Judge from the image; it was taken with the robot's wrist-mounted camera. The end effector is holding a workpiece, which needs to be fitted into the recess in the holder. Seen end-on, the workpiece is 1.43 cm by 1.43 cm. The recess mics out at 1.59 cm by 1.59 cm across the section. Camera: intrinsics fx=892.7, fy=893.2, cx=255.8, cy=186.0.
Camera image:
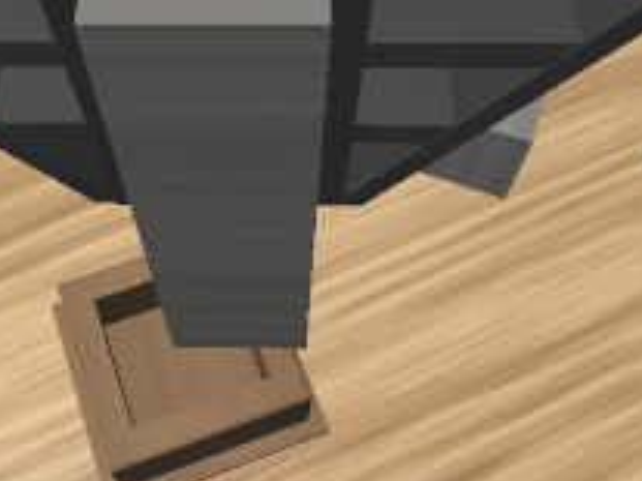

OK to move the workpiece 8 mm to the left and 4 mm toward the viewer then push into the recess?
Not yet. Roll the workpiece 22° anticlockwise, as seen from its tail end. Then make that move, and push it straight in.
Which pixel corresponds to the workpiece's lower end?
(241, 286)
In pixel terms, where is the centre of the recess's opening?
(180, 338)
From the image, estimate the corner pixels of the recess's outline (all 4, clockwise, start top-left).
(93, 300), (222, 256), (270, 378), (133, 428)
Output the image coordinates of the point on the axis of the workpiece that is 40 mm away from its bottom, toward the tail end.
(221, 68)
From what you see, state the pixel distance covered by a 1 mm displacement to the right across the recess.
8.9
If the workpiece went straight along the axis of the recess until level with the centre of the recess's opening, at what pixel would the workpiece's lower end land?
(242, 300)
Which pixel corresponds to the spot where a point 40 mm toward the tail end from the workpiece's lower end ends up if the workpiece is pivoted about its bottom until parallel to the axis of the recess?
(234, 64)
